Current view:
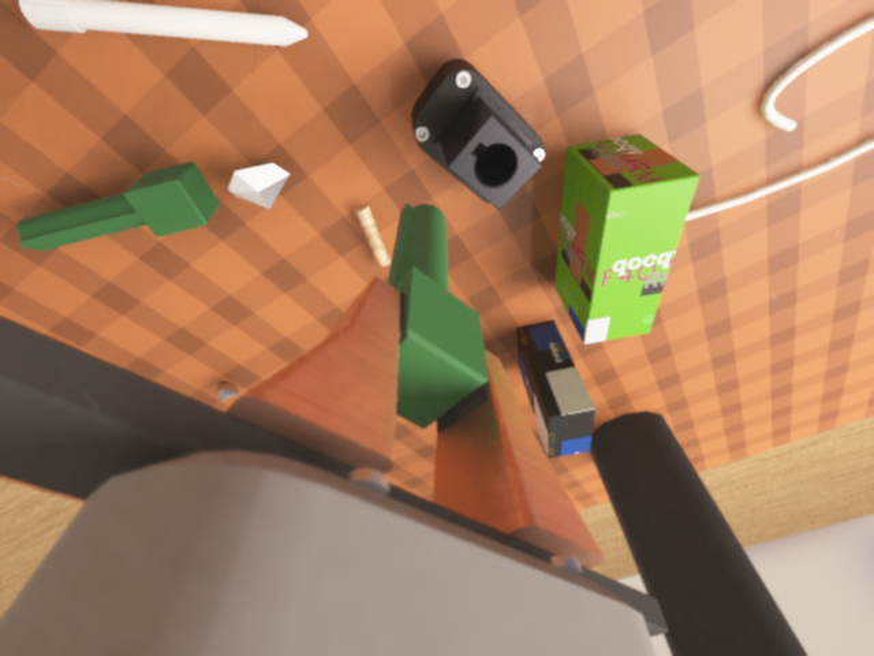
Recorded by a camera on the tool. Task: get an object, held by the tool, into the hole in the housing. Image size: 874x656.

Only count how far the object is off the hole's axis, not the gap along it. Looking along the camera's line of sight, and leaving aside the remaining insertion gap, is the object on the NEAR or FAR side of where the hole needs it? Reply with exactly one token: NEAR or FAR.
FAR

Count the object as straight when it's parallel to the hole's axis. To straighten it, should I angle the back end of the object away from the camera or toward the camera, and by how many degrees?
Away from the camera, 6 degrees

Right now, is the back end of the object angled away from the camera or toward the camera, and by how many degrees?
Toward the camera, 6 degrees

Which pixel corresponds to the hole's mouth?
(495, 166)

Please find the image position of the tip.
(425, 223)

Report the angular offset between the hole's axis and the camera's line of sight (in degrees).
25°

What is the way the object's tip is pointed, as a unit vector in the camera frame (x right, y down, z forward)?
[0.00, -0.62, 0.78]

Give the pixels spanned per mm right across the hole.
2.7

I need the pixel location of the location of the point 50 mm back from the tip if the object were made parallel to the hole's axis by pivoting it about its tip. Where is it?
(438, 307)

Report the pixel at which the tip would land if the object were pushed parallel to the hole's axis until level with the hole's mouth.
(423, 210)
